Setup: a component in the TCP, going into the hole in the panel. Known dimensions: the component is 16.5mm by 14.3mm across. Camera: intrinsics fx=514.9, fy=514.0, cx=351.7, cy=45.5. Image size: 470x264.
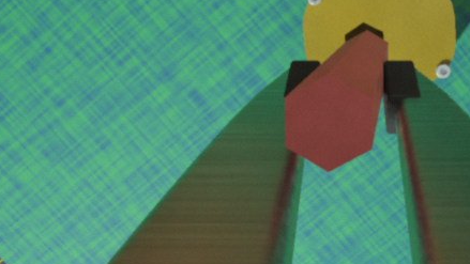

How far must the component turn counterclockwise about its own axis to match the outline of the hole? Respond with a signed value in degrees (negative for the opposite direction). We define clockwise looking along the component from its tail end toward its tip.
4
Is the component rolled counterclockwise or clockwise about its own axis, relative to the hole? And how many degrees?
clockwise, 4°
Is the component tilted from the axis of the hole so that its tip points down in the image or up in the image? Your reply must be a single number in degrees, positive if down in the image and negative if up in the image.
2
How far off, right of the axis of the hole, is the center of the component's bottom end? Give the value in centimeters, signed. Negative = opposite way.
0.0
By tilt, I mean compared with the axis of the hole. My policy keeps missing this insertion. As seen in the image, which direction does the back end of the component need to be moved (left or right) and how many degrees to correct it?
Right, 6 degrees
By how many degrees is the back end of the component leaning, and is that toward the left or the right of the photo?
6°, toward the left.
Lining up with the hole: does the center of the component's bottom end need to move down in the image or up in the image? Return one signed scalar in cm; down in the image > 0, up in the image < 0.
0.0
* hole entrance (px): [364, 44]
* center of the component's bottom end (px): [366, 54]
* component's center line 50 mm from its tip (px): [351, 81]
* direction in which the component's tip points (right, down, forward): [0.10, -0.11, 0.99]
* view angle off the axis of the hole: 8°
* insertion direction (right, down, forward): [0.00, -0.14, 0.99]
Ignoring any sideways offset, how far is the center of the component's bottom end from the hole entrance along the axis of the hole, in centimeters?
Can't tell exactly when looking along the axis: probably 1.7 to 3.7 cm. A side view would settle it.
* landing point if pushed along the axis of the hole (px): [365, 44]
